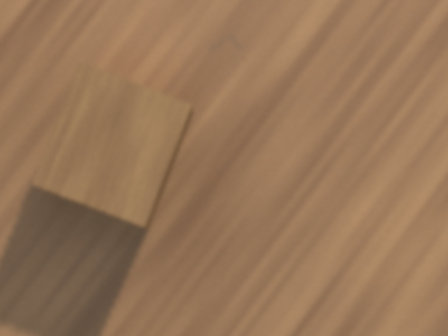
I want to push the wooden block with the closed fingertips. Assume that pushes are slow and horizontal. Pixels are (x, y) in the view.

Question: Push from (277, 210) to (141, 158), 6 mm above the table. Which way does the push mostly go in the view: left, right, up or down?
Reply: left

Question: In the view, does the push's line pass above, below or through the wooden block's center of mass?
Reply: Through it

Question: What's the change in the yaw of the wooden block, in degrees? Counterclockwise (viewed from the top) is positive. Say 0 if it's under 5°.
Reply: 0
